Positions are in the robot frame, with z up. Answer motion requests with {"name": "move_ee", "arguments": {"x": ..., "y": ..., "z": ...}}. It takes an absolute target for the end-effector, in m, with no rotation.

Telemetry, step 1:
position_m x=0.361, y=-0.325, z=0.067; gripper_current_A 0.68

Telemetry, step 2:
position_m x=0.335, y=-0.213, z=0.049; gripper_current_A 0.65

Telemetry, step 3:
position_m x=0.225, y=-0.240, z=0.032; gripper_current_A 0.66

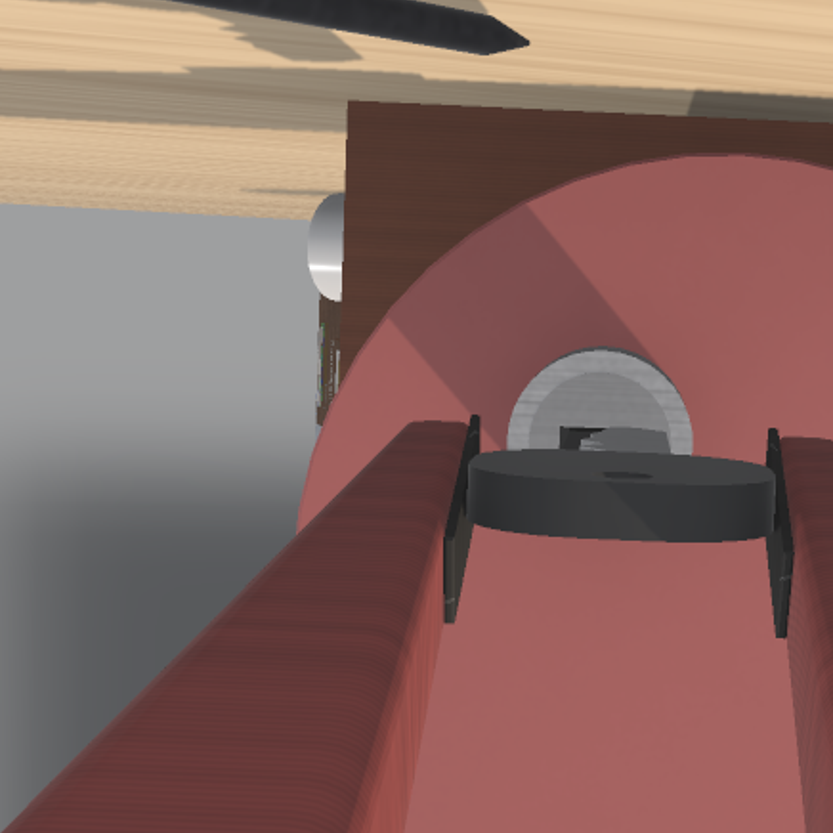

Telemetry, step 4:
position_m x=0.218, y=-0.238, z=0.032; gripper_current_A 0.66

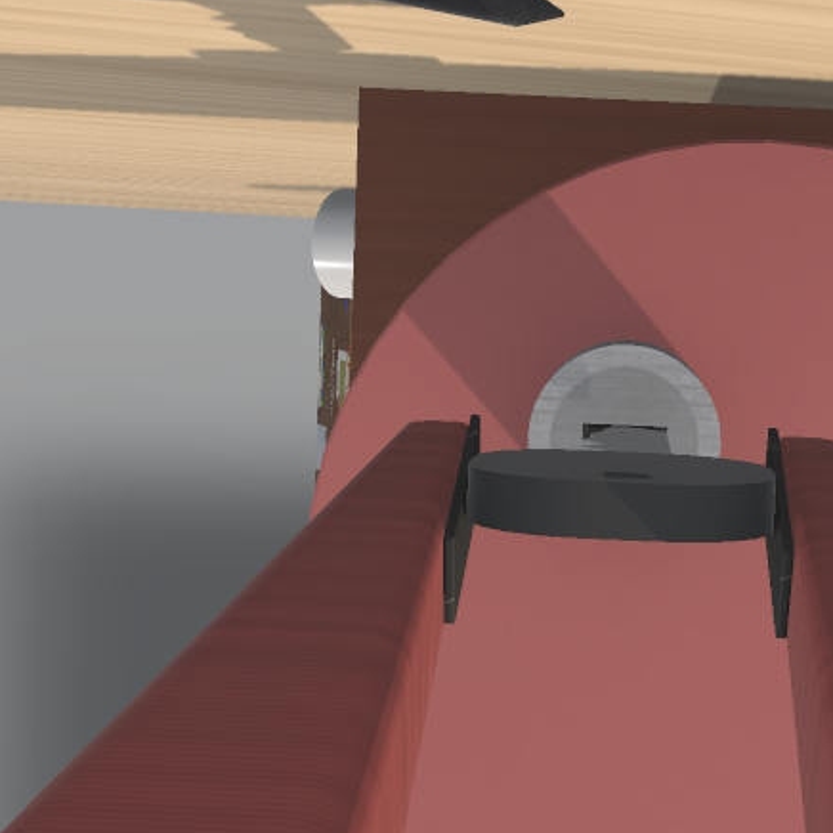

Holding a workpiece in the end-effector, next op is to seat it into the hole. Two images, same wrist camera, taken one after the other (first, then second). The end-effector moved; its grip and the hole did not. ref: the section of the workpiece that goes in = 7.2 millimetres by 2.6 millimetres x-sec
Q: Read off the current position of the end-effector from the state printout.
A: x=0.218, y=-0.238, z=0.032

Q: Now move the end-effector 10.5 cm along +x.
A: {"name": "move_ee", "arguments": {"x": 0.323, "y": -0.238, "z": 0.032}}
